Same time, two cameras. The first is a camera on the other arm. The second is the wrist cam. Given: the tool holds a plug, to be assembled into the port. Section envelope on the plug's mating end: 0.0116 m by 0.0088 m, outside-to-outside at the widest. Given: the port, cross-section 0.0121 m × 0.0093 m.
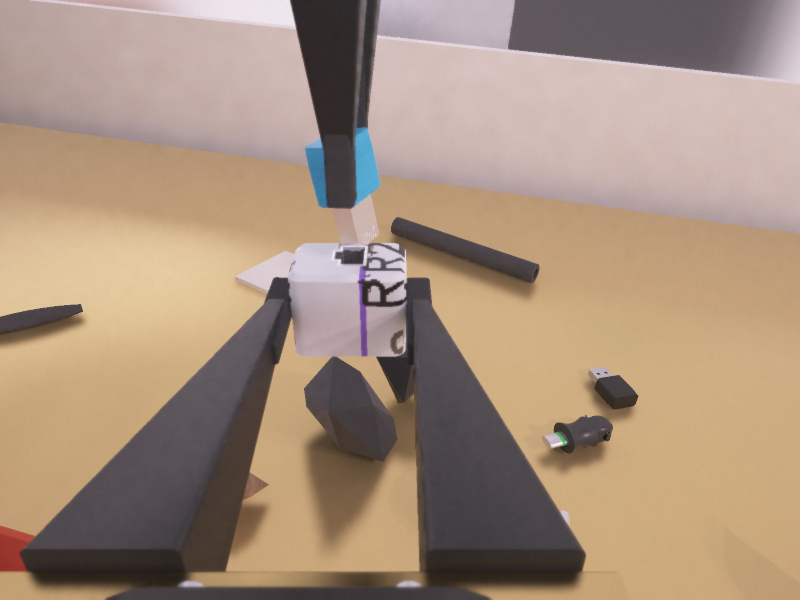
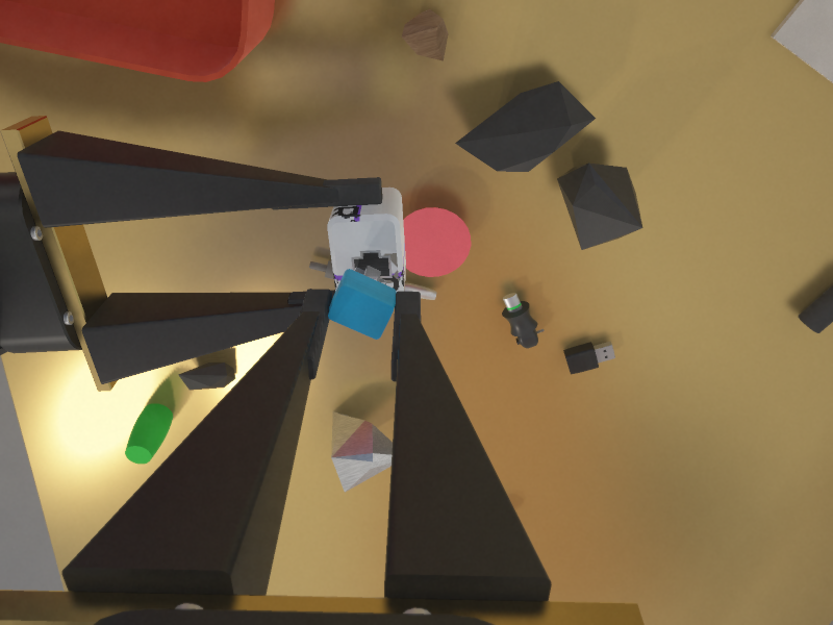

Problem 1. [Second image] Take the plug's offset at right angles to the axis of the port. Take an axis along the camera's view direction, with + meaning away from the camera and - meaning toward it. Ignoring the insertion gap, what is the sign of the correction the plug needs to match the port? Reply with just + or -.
-
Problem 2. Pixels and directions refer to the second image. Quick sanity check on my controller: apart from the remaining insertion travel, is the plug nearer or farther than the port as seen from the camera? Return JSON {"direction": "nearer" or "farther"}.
{"direction": "farther"}
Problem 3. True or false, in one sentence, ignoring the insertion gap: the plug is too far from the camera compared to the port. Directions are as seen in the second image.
True, it is too far from the camera.
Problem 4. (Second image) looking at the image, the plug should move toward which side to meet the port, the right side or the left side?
the right side
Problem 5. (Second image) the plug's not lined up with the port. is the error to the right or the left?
to the left
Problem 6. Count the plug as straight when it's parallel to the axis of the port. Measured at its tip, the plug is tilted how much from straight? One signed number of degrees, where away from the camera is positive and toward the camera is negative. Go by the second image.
+10.8°
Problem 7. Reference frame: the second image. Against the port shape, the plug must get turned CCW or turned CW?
CCW
